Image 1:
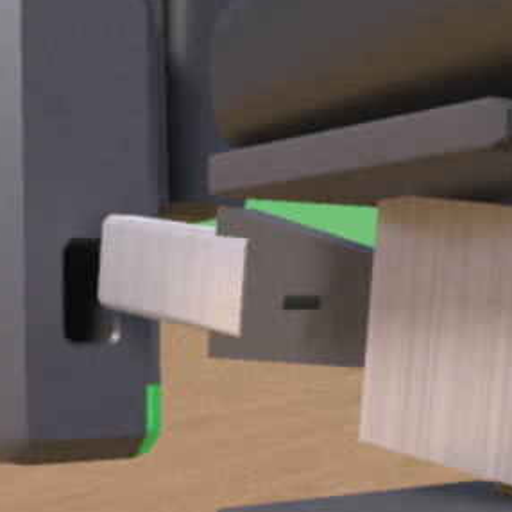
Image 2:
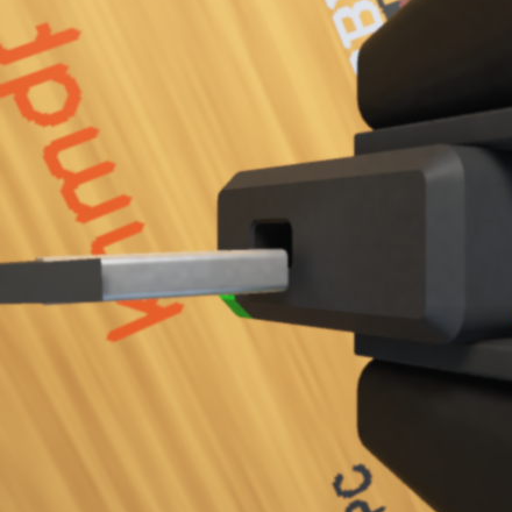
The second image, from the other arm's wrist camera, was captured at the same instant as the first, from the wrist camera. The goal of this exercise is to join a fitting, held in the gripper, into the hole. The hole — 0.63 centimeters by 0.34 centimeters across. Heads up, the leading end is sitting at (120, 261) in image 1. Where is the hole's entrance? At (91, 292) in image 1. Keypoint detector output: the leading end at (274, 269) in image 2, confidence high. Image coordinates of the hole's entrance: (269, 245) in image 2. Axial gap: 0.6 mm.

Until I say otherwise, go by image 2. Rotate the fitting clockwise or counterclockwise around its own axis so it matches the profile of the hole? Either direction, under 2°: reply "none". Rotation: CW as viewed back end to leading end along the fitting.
none

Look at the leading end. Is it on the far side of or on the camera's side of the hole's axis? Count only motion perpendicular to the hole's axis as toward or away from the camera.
Camera's side

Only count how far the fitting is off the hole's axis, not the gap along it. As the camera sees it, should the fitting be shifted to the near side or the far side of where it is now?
the far side

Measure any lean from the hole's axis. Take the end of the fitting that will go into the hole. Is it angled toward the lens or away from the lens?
Toward the lens

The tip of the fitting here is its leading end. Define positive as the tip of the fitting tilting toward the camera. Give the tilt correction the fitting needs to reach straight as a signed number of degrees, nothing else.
-9

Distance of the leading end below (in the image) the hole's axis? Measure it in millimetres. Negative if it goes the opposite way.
+1.7
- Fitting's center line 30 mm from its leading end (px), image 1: (447, 324)
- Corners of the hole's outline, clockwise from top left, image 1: (65, 241), (114, 243), (116, 343), (67, 343)
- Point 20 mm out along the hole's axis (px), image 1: (278, 276)
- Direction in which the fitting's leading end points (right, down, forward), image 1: [-0.70, -0.14, 0.70]
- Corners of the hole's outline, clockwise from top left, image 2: (250, 223), (290, 222), (290, 269), (250, 268)
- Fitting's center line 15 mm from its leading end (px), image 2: (42, 280)
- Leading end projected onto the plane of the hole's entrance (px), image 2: (282, 269)
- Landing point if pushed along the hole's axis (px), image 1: (115, 261)
